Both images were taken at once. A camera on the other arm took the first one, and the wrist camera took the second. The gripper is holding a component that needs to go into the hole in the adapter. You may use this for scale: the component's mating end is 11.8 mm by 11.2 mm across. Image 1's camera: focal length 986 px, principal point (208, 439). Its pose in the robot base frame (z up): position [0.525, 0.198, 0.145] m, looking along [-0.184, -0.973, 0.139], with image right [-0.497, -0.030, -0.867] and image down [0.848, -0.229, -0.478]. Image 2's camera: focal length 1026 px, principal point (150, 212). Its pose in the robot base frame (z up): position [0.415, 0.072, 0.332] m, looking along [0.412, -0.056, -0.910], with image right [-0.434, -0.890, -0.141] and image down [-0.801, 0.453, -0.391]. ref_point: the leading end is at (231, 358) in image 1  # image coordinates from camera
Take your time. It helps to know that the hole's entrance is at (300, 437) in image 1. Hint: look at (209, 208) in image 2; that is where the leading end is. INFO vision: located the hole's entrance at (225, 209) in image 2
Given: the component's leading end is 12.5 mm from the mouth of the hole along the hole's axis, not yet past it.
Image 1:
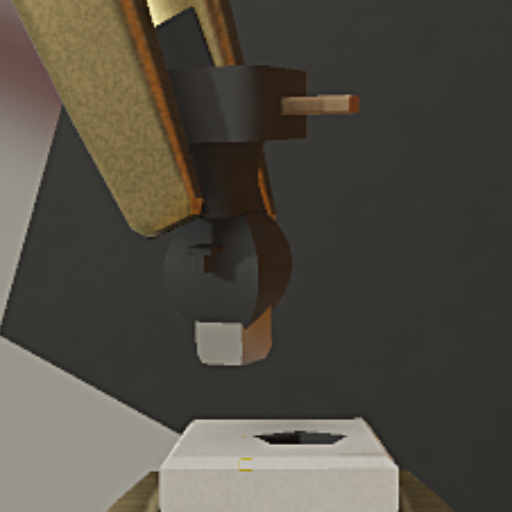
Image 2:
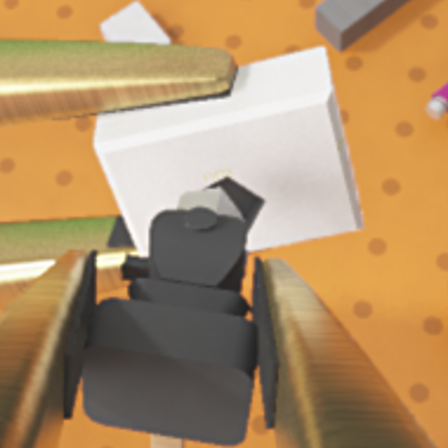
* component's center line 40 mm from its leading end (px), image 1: (225, 86)
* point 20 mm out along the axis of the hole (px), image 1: (300, 309)
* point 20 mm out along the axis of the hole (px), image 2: (226, 281)
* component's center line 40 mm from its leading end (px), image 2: (166, 387)
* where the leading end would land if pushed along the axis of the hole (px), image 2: (209, 165)
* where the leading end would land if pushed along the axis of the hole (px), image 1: (232, 438)
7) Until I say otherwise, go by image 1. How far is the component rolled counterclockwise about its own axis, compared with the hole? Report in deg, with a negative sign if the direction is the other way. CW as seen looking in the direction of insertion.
-18
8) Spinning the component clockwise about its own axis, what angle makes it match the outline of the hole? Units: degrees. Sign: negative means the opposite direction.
-18
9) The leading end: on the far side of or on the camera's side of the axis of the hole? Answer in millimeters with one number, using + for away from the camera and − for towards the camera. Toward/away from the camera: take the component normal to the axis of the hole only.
0.1
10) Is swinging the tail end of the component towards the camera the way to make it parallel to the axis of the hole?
no
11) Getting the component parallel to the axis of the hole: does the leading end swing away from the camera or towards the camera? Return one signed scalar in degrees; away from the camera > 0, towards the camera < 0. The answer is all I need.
-9
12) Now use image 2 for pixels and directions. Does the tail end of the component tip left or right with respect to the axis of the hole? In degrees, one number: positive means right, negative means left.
-9
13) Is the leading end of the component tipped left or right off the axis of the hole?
right
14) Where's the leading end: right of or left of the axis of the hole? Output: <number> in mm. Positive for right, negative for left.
-2.8
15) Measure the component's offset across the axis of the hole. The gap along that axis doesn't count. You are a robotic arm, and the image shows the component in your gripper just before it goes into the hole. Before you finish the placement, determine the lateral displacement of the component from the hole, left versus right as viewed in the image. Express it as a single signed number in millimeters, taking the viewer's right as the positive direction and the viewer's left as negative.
-2.8 mm
